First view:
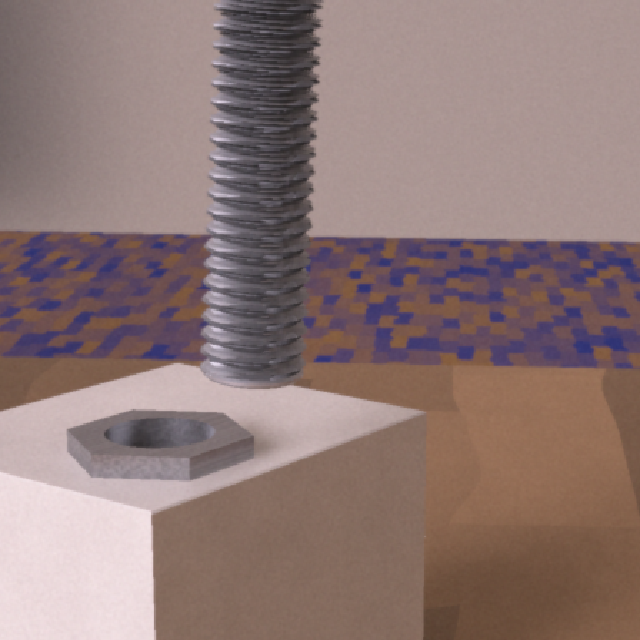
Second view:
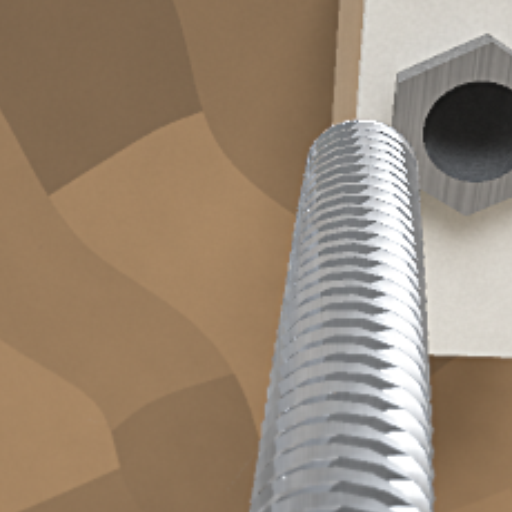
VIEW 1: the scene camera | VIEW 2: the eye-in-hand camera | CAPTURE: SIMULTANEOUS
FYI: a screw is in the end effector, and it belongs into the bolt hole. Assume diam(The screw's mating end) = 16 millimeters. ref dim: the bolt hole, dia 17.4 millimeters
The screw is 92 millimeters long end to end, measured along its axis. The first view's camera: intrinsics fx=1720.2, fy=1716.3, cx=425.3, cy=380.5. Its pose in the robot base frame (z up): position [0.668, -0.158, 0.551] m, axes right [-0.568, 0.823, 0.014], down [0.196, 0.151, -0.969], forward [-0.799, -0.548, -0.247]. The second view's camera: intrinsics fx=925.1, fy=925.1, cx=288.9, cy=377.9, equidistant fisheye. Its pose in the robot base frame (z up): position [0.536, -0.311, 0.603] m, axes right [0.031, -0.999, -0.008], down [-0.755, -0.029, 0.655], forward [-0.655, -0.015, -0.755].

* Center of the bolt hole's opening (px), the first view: (159, 432)
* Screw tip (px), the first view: (252, 374)
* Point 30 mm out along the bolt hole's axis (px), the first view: (155, 245)
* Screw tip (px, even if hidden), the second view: (361, 167)
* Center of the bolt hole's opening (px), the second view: (478, 133)
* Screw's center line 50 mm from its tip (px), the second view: (349, 405)
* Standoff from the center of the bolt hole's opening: 12.3 mm
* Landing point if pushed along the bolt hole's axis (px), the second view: (356, 129)
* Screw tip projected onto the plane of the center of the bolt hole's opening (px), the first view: (253, 452)
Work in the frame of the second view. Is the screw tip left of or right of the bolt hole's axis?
Left
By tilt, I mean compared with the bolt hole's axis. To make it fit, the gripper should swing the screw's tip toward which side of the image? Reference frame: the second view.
Left
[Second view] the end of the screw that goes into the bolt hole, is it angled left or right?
right
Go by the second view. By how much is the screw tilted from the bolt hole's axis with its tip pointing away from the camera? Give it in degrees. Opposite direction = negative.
2
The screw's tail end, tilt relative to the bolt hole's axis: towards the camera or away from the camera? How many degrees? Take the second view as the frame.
Towards, 2°
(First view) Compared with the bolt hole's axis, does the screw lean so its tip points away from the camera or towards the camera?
Away
